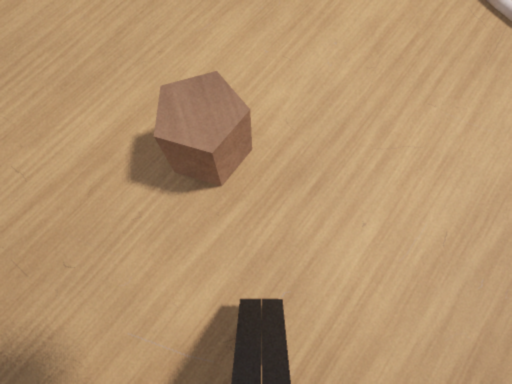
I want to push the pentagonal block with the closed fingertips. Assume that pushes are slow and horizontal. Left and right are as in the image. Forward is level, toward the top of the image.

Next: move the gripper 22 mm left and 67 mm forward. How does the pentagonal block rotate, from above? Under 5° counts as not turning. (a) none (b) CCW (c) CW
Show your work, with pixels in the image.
The push goes from (261, 313) to (212, 154).
In the image, it goes mostly up.
The center of mass is at (205, 131). Projected to the push's height, it's at (208, 143).
The push's line passes through the center of mass.
Pushing up, through the center of mass, slides it with almost no turn.
Answer: a
